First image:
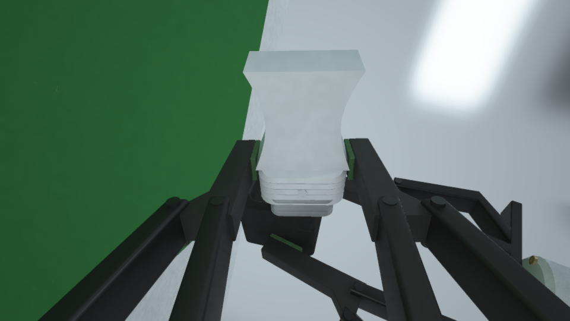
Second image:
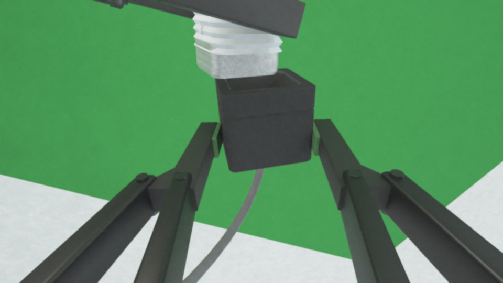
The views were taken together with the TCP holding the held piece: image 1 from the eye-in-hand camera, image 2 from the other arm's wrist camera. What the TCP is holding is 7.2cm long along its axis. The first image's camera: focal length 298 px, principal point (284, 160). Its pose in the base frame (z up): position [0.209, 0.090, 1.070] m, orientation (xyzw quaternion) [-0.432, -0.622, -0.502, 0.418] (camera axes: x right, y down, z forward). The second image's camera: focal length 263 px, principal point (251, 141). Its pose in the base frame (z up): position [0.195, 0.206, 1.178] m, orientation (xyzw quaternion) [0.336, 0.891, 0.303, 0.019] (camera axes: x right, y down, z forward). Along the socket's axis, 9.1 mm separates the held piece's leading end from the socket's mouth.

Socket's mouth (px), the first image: (284, 180)
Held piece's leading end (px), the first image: (301, 194)
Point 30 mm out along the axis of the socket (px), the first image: (281, 142)
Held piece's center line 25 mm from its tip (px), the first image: (302, 157)
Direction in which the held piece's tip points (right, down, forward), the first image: [0.03, 0.75, 0.66]
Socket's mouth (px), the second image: (260, 79)
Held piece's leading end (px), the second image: (235, 69)
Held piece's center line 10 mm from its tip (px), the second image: (235, 46)
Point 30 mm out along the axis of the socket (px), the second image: (257, 16)
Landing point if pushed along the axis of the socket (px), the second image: (237, 89)
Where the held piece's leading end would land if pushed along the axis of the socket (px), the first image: (301, 204)
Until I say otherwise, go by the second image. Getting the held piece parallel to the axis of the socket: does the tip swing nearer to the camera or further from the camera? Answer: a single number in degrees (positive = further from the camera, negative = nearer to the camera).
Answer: 1
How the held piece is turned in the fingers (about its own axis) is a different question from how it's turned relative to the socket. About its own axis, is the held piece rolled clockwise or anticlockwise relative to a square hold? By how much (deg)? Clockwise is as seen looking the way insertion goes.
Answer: 0°
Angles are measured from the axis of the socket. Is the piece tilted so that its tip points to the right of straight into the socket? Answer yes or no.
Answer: no
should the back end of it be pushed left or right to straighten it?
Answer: left
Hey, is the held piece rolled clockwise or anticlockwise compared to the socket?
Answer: Anticlockwise
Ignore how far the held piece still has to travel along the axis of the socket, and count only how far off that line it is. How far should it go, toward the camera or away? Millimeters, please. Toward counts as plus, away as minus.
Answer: -16.0 mm
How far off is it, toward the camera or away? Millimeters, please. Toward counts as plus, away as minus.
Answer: +16.0 mm
